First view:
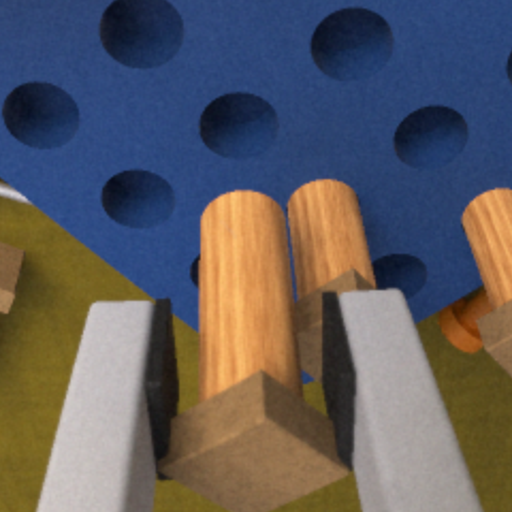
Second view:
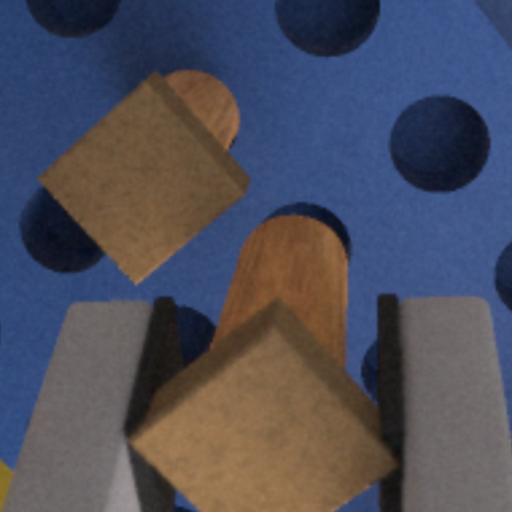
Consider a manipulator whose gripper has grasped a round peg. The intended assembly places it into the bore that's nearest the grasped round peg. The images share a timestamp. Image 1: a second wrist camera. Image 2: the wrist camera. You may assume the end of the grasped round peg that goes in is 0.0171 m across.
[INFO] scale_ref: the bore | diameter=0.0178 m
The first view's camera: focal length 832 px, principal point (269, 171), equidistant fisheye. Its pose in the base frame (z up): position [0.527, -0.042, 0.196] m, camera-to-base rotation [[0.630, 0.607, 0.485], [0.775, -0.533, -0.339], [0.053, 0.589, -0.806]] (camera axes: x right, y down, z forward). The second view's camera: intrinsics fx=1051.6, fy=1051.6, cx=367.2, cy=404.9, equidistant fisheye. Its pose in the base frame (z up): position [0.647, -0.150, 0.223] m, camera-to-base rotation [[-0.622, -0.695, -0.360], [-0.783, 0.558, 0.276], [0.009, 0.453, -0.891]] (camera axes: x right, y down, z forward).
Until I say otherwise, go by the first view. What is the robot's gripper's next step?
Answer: Move the round peg 6 mm toward the viewer. Then guide it straight in.

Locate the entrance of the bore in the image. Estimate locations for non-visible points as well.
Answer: (238, 126)

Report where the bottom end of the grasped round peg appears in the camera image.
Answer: (243, 220)

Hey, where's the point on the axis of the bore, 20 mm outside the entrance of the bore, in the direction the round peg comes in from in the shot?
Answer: (241, 180)

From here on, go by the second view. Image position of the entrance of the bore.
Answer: (302, 249)

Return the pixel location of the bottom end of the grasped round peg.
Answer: (293, 264)

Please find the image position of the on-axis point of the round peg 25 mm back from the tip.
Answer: (283, 325)

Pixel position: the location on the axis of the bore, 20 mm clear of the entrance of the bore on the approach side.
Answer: (296, 287)

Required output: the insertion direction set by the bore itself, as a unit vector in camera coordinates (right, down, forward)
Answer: [-0.01, -0.45, 0.89]

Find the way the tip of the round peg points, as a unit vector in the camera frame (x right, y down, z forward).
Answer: [-0.01, -0.45, 0.89]

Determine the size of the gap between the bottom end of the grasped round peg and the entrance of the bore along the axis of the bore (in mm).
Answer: 26

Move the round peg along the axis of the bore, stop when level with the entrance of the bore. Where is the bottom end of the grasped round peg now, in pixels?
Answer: (301, 217)

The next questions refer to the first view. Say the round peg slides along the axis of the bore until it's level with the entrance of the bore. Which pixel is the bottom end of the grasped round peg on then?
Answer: (240, 148)

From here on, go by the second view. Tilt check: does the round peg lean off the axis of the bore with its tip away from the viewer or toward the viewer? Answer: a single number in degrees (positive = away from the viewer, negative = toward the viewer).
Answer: 0
